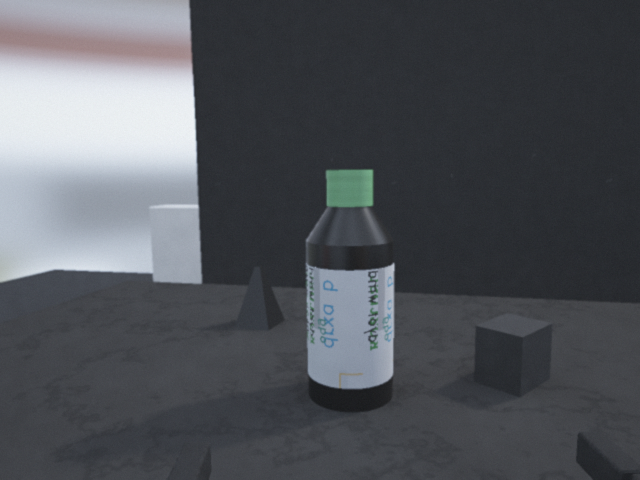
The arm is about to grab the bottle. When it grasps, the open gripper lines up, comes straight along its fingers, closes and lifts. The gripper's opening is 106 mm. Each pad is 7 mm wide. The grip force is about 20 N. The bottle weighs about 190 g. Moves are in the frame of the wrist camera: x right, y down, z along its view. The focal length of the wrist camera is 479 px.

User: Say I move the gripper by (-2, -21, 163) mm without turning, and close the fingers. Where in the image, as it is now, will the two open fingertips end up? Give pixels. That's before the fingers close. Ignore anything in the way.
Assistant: (267, 306) and (435, 302)

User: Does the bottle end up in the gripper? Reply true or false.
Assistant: true

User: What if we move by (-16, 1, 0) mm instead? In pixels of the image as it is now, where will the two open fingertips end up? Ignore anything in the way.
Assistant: (156, 460) and (522, 450)

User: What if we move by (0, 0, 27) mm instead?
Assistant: (229, 420) and (533, 413)

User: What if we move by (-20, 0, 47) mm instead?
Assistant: (187, 402) and (461, 395)

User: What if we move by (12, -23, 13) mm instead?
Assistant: (258, 363) and (590, 356)
